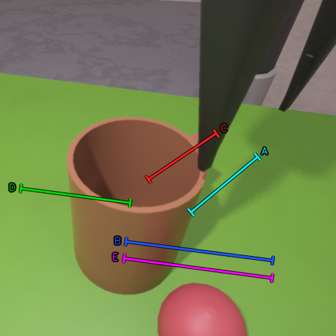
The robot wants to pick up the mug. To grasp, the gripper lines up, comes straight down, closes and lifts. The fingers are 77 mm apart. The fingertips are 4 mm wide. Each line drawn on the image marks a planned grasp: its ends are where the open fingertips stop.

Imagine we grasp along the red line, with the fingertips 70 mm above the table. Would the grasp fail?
No
